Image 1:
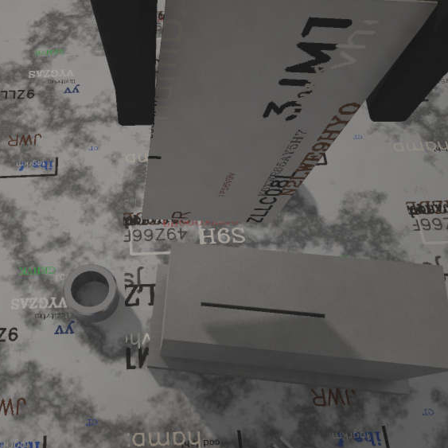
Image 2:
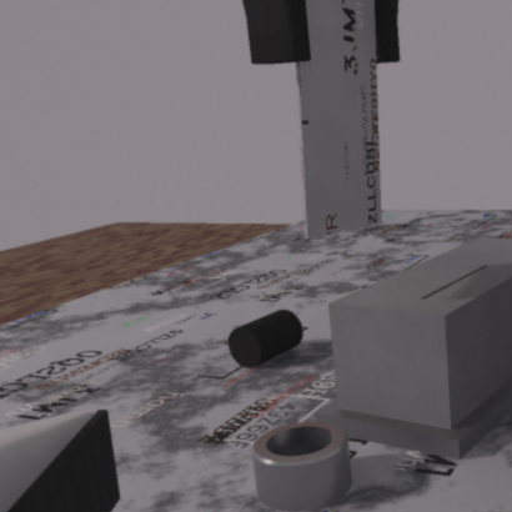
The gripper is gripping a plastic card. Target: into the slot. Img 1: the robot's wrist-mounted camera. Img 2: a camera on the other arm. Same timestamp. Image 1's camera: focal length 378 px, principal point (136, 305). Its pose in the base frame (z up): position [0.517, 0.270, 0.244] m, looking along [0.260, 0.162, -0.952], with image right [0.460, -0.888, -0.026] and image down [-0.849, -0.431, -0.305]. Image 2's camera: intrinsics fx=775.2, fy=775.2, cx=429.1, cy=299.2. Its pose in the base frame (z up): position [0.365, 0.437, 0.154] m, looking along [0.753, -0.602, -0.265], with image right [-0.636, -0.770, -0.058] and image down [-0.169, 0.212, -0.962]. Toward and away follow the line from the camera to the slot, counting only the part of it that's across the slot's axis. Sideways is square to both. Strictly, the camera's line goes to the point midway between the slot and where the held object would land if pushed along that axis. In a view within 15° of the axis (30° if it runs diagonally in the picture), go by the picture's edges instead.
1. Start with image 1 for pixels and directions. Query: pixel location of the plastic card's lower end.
(206, 220)

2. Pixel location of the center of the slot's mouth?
(262, 309)

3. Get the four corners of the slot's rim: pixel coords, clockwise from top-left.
(203, 302), (323, 314), (323, 317), (202, 305)

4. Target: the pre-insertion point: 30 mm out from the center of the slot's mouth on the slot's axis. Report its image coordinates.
(286, 286)

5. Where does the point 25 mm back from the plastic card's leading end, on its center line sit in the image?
(222, 183)

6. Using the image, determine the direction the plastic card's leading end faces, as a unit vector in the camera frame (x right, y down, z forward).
[-0.05, 0.30, 0.95]

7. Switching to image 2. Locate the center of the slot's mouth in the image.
(457, 280)

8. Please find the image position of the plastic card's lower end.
(346, 229)

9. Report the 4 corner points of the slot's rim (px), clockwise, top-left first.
(420, 298), (485, 265), (488, 265), (424, 298)

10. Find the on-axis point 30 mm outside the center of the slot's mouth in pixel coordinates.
(453, 203)

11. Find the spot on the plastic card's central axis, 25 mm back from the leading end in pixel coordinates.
(343, 160)

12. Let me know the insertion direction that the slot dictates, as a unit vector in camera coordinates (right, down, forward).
[0.06, 0.96, 0.27]

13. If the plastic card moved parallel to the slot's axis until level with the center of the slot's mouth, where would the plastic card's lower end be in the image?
(352, 294)

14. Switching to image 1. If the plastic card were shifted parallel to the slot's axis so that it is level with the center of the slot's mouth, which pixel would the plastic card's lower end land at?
(198, 247)

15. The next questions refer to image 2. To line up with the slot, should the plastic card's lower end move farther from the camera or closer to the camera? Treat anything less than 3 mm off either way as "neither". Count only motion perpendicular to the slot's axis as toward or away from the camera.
farther

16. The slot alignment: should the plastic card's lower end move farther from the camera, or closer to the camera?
farther

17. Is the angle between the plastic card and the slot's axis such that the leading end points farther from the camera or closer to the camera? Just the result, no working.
closer

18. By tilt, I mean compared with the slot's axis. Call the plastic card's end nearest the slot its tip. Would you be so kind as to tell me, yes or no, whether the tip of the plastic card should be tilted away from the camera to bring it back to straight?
Yes

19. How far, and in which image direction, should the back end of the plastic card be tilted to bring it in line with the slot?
2° to the left

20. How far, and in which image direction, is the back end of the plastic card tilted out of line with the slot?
2° to the right

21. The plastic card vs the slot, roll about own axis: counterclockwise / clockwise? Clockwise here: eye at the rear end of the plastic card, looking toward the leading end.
counterclockwise

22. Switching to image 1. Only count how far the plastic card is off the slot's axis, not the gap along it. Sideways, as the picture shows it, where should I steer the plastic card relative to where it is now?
Further right

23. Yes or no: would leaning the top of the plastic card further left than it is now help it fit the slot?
yes

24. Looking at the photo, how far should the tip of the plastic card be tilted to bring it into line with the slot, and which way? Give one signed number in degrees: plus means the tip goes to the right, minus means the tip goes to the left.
4°
